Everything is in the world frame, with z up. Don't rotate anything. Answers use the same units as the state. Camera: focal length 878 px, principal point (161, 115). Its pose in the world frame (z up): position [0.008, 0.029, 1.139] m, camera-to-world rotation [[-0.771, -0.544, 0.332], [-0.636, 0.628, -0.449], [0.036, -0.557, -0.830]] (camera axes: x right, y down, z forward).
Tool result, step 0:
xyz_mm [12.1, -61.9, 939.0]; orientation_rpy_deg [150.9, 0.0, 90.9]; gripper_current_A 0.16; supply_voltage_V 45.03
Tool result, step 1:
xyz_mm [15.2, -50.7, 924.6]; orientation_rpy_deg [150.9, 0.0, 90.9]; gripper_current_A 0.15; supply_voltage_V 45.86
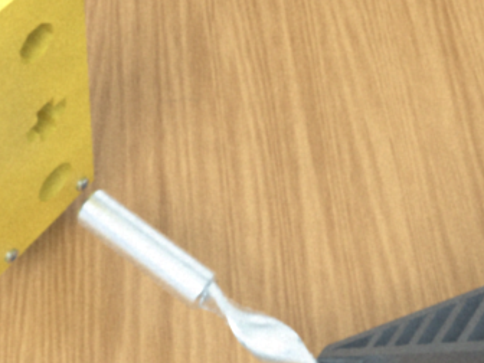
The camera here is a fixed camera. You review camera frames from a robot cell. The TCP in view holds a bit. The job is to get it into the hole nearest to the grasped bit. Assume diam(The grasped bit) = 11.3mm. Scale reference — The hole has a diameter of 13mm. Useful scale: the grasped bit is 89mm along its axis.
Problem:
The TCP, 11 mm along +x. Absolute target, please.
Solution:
[26.2, -50.7, 924.6]

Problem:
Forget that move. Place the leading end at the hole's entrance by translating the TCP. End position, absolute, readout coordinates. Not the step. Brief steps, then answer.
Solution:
Now at [15.2, -50.7, 924.6]
Move by [11.4, 0.9, 0.3]
x: 15.2 + 11.4 = 26.6
y: -50.7 + 0.9 = -49.8
z: 924.6 + 0.3 = 924.9
Answer: [26.6, -49.8, 924.9]

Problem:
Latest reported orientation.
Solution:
[150.9, 0.0, 90.9]
